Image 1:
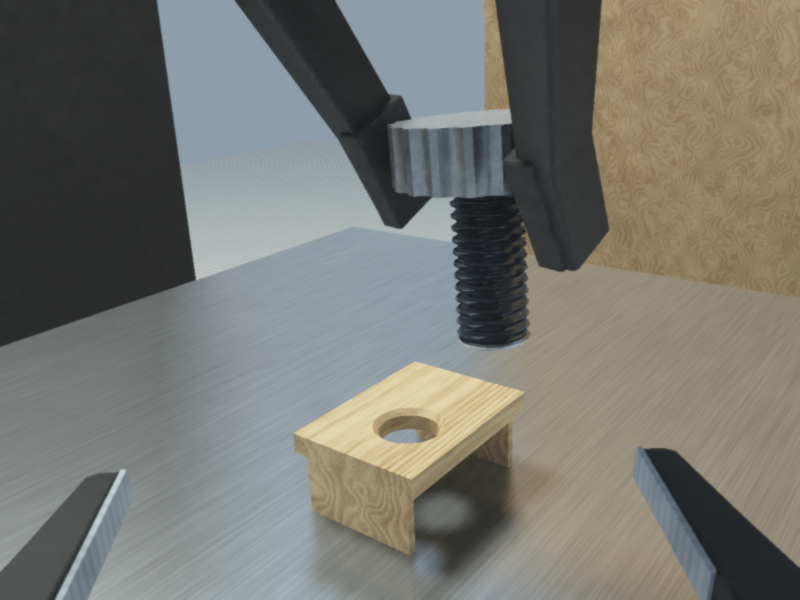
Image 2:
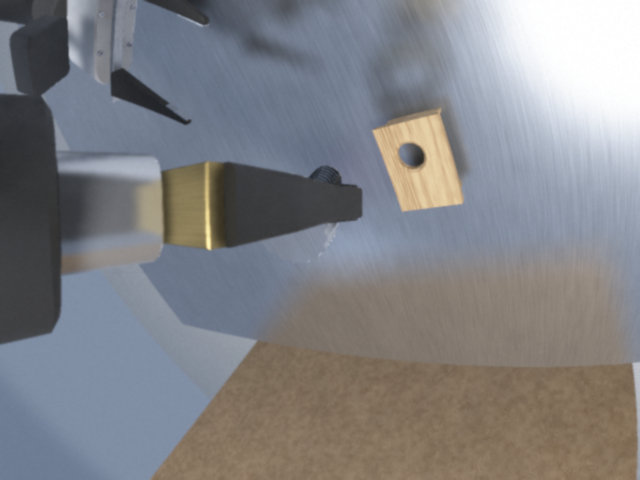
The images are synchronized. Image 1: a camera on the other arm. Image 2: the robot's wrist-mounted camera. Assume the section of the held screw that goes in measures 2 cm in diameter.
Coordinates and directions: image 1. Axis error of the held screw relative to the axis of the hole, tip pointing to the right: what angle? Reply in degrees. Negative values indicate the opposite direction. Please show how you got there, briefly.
Tip at (493, 338)
50 mm back along its center line: (484, 153)
If it were straight, that would be at (494, 154)
The difference has a component of 9.2 px to the left
At about 4.0 px/mm, that's 9.2 / 4.0 = 2.3 mm
Its rear end leans asin(2.3 / 50) = 3° that way, so its tip points to the right
=> 3
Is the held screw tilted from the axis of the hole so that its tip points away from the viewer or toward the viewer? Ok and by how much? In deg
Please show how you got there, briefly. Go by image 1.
If it were straight, the held screw would be seen about 67° from end-on
It's seen about 69° from end-on
Its rear end leans 69 - 67 = 2° away from the viewer, so its tip points toward the viewer
=> toward, 2°
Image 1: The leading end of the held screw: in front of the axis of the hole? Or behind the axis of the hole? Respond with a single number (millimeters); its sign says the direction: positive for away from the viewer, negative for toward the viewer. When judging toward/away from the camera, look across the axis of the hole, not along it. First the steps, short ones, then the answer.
Image 1: tip at (493, 338), hole at (408, 424)
Image 2: tip at (328, 178), hole at (410, 157)
Let g be the gap along the axis, d the offset away from image 1's camera, and s the offset to the right in image 1
s ≈ 26.1 mm
In image 1 it looks 22.3 mm out along the axis: 0.87 g + 0.49 d - 0.03 s = 22.3
In image 2 it looks -37.0 mm across the axis (right is positive): 0.99 d - 0.12 s = -37.0
Solving: g = 45.8 mm, d = -34.2 mm
=> -34.2
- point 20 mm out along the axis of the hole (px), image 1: (406, 371)
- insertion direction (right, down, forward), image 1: [0.04, 0.93, 0.35]
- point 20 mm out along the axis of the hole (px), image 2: (402, 168)
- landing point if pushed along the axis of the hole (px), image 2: (354, 152)
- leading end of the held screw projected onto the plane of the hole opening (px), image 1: (493, 481)
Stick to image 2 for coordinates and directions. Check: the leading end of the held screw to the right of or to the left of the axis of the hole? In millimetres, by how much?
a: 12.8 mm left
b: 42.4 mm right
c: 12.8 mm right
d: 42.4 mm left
d
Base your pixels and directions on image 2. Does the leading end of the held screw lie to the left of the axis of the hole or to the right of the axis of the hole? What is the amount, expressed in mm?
left, 42.4 mm
